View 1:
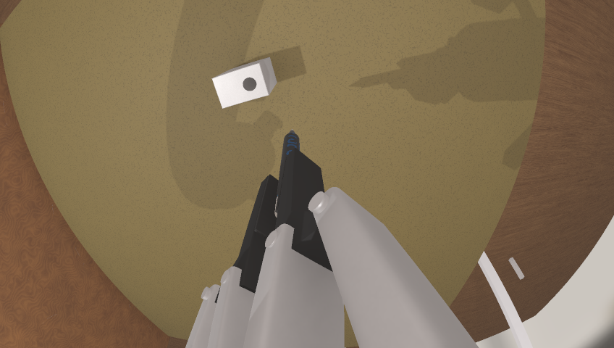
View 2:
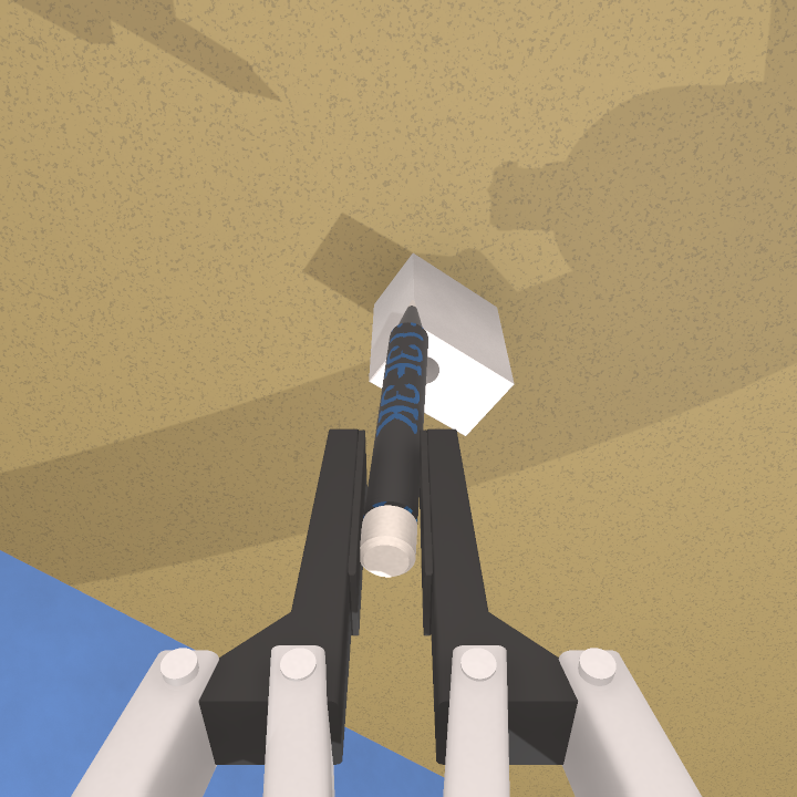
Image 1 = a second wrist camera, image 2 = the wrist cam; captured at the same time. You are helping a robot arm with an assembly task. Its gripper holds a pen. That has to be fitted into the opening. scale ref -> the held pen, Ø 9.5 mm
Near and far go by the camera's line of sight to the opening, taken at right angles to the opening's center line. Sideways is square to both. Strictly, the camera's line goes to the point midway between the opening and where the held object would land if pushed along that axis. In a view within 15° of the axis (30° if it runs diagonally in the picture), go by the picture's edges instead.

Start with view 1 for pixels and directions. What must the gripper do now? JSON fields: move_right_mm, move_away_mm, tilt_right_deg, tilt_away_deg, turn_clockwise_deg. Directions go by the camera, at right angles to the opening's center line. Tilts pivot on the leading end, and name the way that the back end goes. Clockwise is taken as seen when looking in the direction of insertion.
{"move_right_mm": -43.2, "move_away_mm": -5.1, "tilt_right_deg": -1, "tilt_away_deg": 3, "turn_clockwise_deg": 0}
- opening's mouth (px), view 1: (249, 84)
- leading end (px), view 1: (292, 129)
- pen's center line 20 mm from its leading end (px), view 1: (291, 140)
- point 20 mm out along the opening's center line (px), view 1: (243, 89)
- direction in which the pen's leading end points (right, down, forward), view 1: [-0.04, -0.49, 0.87]
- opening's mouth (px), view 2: (422, 370)
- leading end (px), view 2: (412, 301)
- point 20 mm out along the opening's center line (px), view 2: (424, 405)
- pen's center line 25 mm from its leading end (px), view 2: (407, 350)
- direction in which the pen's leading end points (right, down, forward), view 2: [0.06, -0.56, 0.82]
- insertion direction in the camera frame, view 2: [0.00, -0.56, 0.83]
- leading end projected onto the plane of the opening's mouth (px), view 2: (411, 249)
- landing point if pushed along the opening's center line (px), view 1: (294, 114)
